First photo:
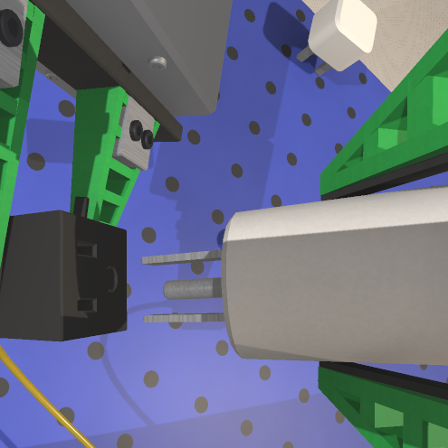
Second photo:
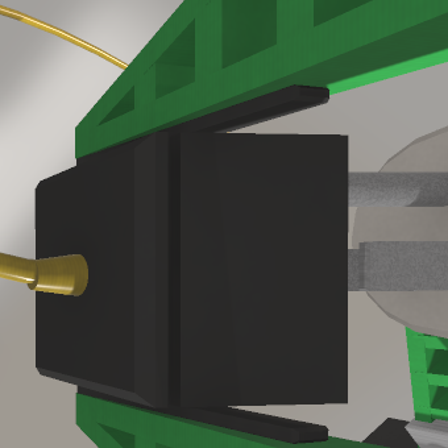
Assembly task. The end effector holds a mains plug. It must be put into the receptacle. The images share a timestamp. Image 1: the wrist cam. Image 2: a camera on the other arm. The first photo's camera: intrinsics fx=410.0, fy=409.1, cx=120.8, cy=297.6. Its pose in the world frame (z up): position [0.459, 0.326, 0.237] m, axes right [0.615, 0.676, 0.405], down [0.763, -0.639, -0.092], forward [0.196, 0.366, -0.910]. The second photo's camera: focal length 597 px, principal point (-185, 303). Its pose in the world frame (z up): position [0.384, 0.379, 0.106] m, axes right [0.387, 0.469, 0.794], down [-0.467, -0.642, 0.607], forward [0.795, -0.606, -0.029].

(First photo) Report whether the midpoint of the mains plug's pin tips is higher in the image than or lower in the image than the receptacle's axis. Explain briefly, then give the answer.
Tip at (156, 290), receptacle at (99, 278)
Gap along the axis ≈ 12.2 mm
Pushed straight in, it lands at (111, 290)
Its miss has a component of 12.5 px toward the bottom of the picture
Scale that way ≈ 4.12 px/mm
Offset = 12.5 / 4.12 = 3.0 mm
Final answer: lower
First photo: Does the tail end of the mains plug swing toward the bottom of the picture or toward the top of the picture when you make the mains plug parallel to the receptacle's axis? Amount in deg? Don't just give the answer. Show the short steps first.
Tip at (156, 290)
50 mm back along its center line: (416, 277)
If it were straight, that would be at (416, 287)
The difference has a component of 10.4 px toward the top of the picture
At about 5.62 px/mm, that's 10.4 / 5.62 = 1.9 mm
Its tail end leans asin(1.9 / 50) = 2° that way, so its tip points toward the bottom of the picture
Final answer: down, 2°
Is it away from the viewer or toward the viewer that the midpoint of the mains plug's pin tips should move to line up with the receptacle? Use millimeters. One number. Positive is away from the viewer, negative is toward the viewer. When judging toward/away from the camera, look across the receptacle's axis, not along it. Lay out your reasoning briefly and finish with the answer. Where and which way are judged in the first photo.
The first photo: tip at (156, 290), receptacle at (99, 278)
The second photo: tip at (318, 231), receptacle at (251, 274)
Let g be the gap along the axis, d the offset away from the first photo's camera, and s the offset downward in the first photo
s ≈ 3.0 mm
In the first photo it looks 13.4 mm out along the axis: 0.86 g + 0.52 d - 0.01 s = 13.4
In the second photo it looks -5.8 mm across the axis (down is positive): -1.0 d = -5.8
Solving: g = 12.1 mm, d = 5.8 mm
Final answer: -5.8
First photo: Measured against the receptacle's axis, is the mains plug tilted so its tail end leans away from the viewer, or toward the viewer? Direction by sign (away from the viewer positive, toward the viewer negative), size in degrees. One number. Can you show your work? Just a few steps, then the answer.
If it were straight, the mains plug would be seen about 67° from end-on
It's seen about 67° from end-on
Its tail end leans 67 - 67 = 0°
Final answer: 0
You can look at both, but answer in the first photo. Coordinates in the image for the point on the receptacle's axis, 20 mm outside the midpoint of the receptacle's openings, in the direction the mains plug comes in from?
(179, 276)
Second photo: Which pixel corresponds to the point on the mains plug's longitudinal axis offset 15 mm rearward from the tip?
(421, 231)
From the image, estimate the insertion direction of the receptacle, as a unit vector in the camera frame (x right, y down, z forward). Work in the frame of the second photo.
[-1.00, 0.01, -0.08]
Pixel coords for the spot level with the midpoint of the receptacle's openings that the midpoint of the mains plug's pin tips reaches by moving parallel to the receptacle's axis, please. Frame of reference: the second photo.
(235, 231)
